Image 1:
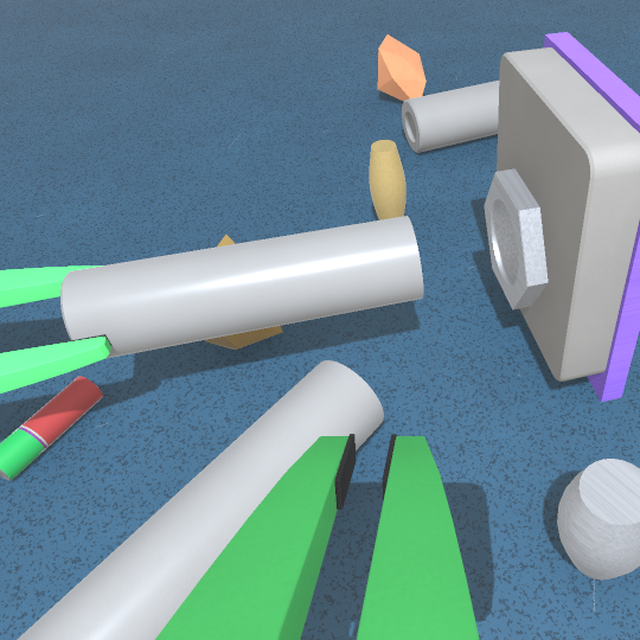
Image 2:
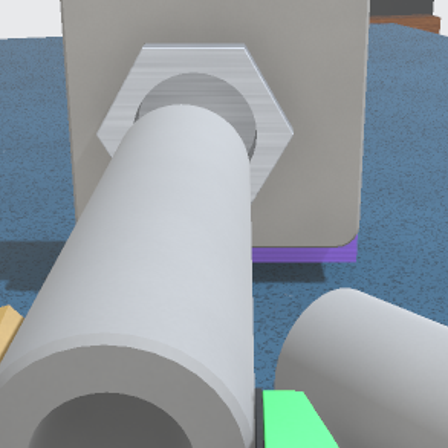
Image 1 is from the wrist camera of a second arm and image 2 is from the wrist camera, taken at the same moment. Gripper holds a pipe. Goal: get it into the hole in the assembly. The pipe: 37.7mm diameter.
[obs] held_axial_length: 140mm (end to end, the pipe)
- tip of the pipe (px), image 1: [414, 257]
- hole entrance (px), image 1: [503, 242]
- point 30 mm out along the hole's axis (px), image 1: [440, 254]
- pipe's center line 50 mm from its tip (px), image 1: [302, 277]
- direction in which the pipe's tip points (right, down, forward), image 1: [0.97, -0.19, 0.18]
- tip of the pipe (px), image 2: [182, 170]
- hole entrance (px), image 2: [194, 134]
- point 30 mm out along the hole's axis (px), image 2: [189, 159]
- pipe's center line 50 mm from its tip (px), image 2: [168, 231]
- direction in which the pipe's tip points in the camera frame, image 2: [0.00, -0.34, 0.94]
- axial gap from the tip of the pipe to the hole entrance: 42.1 mm
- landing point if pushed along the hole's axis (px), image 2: [191, 135]
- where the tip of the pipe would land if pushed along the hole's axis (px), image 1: [503, 241]

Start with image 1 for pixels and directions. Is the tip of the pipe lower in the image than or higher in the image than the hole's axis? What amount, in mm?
higher, 0.6 mm

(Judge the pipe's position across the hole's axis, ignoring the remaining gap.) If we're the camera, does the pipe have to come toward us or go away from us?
toward us

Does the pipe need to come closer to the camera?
Yes.

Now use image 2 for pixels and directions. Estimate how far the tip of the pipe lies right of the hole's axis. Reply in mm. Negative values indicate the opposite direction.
-1.1

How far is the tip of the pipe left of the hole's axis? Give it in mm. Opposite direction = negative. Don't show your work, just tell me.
1.1
